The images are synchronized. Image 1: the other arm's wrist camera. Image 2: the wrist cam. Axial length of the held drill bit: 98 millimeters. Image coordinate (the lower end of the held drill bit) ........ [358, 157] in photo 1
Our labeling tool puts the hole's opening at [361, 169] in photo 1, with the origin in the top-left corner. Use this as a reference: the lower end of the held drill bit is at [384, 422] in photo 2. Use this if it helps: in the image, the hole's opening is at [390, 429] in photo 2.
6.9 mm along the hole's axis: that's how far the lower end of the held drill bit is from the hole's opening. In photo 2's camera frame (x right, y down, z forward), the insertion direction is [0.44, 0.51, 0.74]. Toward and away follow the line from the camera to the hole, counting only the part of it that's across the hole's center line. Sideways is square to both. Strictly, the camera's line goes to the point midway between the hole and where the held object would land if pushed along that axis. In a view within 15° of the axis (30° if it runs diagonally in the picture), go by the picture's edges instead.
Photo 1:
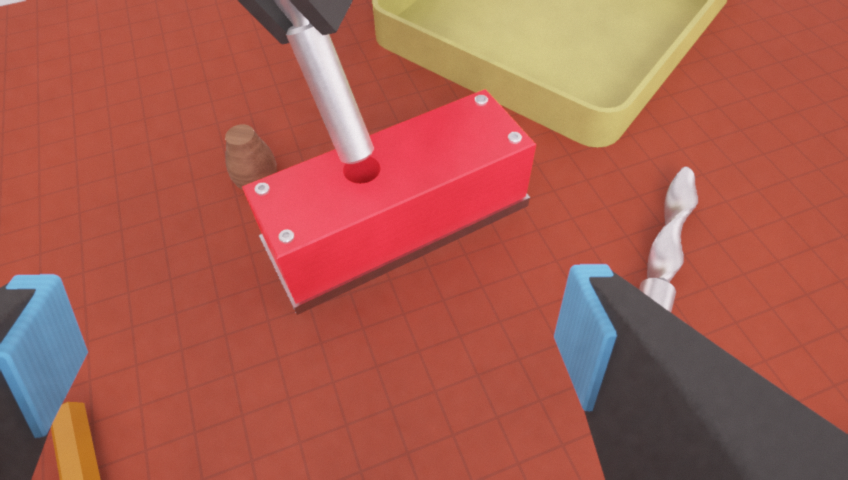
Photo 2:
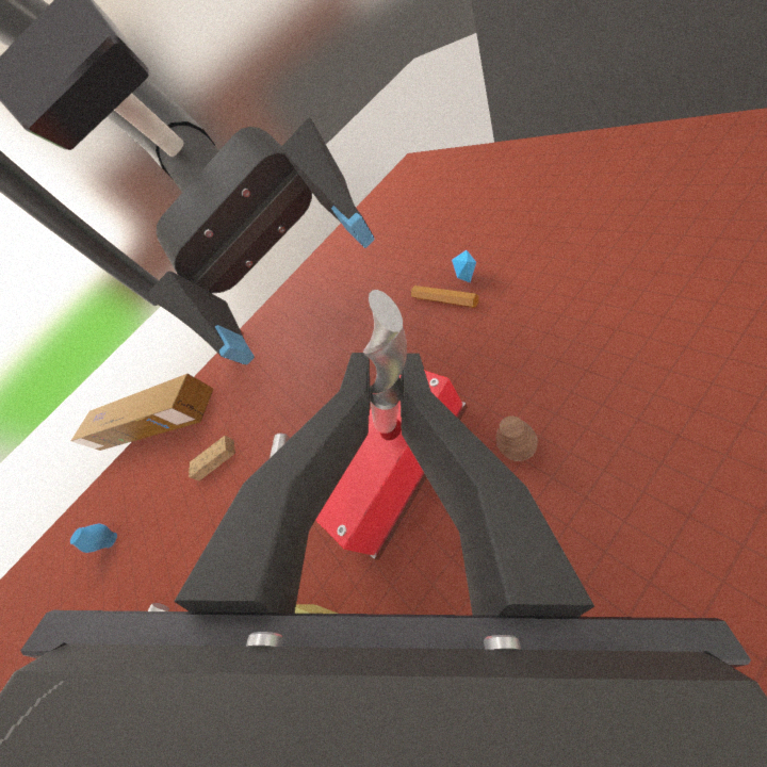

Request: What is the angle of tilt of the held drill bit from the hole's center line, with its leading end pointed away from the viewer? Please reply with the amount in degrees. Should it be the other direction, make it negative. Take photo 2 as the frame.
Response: 28

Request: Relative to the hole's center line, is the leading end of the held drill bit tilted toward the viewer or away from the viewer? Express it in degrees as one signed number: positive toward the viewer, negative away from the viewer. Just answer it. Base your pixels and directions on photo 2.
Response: -28

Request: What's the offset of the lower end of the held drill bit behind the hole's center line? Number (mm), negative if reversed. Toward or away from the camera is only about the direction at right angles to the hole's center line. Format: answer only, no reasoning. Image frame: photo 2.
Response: 1

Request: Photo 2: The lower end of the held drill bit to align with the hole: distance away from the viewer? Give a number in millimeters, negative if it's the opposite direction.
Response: -1

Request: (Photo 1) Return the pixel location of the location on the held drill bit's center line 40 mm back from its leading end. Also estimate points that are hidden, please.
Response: [309, 37]

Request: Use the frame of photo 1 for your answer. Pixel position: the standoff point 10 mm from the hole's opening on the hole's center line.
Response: [358, 148]

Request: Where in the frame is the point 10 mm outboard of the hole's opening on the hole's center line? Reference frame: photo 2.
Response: [382, 420]

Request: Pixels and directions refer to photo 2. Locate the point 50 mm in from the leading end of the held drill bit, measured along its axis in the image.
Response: [385, 388]

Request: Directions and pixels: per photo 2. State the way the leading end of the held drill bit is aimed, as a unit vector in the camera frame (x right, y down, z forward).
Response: [0.00, 0.36, 0.93]

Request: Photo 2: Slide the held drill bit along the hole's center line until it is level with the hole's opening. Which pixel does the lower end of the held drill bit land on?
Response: [390, 427]

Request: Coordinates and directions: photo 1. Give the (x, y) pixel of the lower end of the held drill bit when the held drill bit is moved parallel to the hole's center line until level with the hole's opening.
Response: [360, 171]

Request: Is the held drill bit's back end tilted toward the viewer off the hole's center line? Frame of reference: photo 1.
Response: No

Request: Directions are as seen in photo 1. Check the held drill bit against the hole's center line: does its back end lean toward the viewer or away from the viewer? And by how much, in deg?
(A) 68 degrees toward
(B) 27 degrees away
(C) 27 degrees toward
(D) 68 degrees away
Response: B
